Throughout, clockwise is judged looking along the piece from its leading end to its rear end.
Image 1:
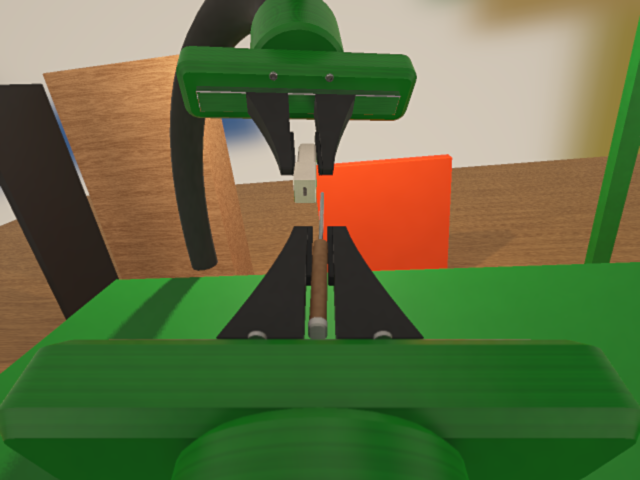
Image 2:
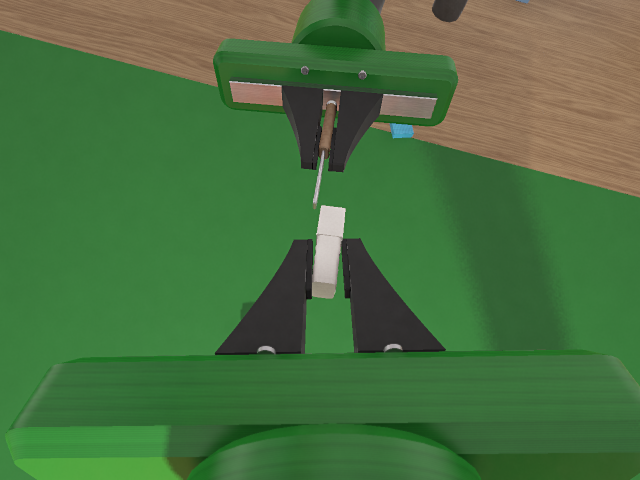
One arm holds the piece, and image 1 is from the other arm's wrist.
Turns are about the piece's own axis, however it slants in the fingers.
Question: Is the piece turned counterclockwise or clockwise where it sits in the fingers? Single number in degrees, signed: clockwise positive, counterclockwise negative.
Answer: -5

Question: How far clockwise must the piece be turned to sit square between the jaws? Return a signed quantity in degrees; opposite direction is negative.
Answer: 5

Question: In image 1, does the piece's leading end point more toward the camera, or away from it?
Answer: toward
